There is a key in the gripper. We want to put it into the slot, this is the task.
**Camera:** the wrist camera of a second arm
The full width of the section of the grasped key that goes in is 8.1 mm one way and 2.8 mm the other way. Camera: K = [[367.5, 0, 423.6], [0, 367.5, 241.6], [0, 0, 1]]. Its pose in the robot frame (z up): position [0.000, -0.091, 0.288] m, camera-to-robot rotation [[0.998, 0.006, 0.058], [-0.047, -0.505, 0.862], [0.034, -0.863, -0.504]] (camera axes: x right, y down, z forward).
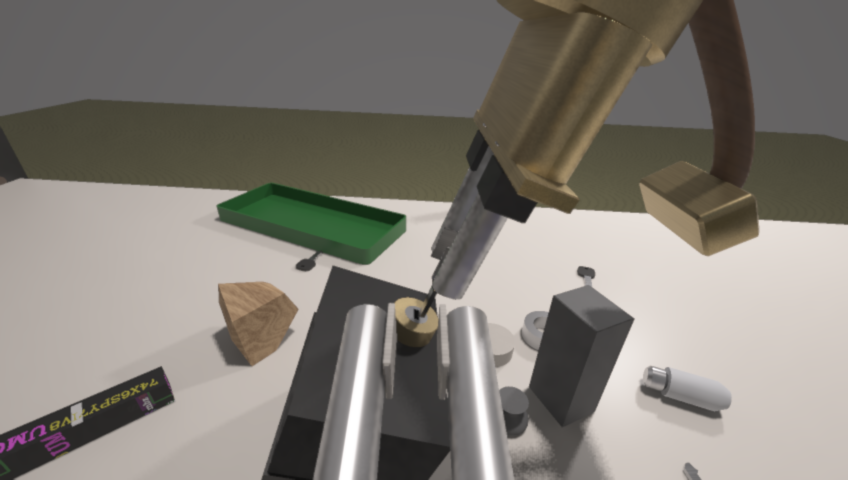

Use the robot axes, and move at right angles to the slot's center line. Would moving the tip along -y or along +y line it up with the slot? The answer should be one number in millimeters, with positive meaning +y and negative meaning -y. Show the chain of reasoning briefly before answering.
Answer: Move right ≈ -2.5 mm, along [0.88, -0.34, -0.33]
Move to the far side ≈ 1.9 mm, along [0.32, 0.94, -0.12]
y: -2.5 × -0.34 + 1.9 × 0.94 = 2.6 mm
Answer: 2.6
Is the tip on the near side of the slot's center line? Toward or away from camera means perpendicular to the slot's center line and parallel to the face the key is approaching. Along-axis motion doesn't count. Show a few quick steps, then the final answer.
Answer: Tip at (420, 316), slot at (416, 314)
Gap along the axis ≈ 1.7 mm
Pushed straight in, it lands at (419, 318)
Its miss has a component of 2.0 px to the near side
Scale that way ≈ 1.07 px/mm
Offset = 2.0 / 1.07 = 1.9 mm
Answer: yes
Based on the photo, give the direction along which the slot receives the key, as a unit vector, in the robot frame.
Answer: [-0.35, 0.00, -0.94]
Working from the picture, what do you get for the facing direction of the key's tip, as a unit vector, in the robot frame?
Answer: [-0.34, 0.00, -0.94]
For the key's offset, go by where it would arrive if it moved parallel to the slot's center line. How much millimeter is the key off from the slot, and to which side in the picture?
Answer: 2.5 mm to the right
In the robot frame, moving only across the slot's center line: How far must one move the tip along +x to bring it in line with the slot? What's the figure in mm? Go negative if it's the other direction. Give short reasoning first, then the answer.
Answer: Move right ≈ -2.5 mm, along [0.88, -0.34, -0.33]
Move to the far side ≈ 1.9 mm, along [0.32, 0.94, -0.12]
x: -2.5 × 0.88 + 1.9 × 0.32 = -1.6 mm
Answer: -1.6
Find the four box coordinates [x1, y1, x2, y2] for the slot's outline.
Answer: [413, 308, 419, 320]
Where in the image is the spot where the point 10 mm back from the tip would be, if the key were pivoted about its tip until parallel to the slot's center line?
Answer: (427, 303)
